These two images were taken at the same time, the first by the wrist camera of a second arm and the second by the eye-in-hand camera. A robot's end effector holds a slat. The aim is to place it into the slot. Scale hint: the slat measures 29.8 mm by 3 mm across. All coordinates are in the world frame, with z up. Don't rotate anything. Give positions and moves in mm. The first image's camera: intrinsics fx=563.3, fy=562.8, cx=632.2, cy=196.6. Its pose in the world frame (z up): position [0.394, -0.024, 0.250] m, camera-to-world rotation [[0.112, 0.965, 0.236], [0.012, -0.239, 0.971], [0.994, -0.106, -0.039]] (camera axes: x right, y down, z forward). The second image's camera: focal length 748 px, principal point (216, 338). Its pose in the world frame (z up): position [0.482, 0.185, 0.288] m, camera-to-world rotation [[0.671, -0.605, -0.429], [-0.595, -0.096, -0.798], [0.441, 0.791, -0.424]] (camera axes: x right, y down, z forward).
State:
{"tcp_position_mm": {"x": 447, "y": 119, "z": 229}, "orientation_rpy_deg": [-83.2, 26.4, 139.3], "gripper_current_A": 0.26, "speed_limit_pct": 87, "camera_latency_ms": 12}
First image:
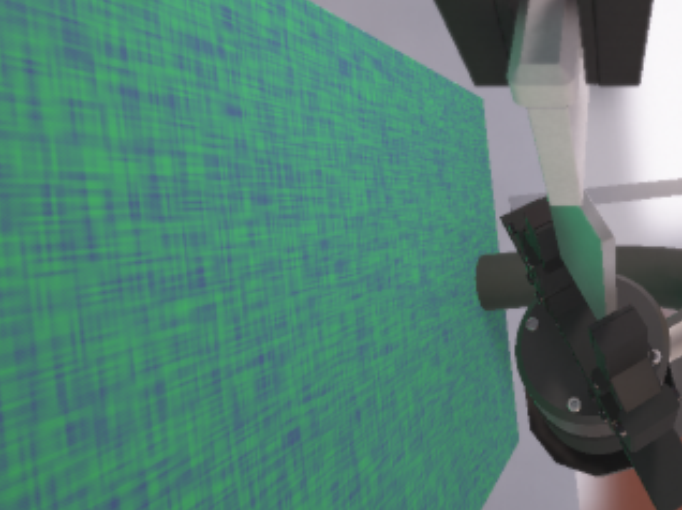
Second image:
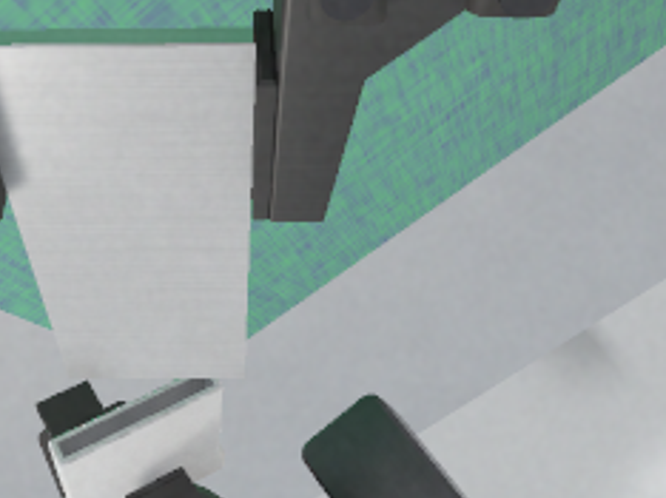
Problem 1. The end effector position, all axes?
{"x": 447, "y": 119, "z": 229}

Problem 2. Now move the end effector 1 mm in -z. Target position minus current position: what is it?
{"x": 0, "y": 0, "z": -1}

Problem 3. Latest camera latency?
12 ms

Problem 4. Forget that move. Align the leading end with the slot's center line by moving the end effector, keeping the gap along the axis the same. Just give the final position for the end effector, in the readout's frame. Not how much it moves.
{"x": 444, "y": 122, "z": 230}
